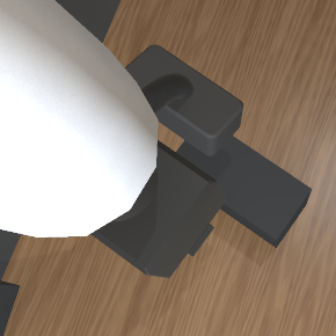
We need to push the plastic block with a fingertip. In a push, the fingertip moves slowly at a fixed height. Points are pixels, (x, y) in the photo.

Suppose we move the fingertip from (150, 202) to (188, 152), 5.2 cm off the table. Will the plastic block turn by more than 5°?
Yes.

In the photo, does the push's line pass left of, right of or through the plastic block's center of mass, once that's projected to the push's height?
Left of it

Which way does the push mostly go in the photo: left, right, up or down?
up
